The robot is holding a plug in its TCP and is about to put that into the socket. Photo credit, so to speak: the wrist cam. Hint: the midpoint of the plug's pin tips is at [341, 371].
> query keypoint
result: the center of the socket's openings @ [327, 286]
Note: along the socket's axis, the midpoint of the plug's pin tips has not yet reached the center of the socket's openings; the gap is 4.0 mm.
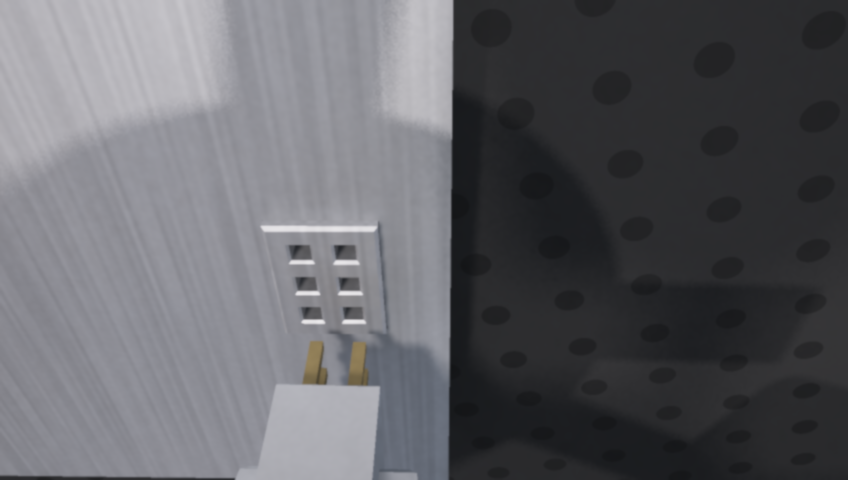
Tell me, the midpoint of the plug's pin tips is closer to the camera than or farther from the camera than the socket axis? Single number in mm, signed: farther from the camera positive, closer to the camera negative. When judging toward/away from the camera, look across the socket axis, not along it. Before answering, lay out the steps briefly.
Tip at [341, 371], socket at [327, 286]
Gap along the axis ≈ 4.0 mm
Pushed straight in, it lands at [345, 346]
Its miss has a component of 57.4 px farther from the camera
Scale that way ≈ 5.39 px/mm
Offset = 57.4 / 5.39 = 10.6 mm
So: +10.6
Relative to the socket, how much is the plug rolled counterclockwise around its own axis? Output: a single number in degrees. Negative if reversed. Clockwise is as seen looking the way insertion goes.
-1
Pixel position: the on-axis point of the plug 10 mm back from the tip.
[331, 443]
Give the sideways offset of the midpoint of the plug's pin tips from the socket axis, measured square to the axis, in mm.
11.1
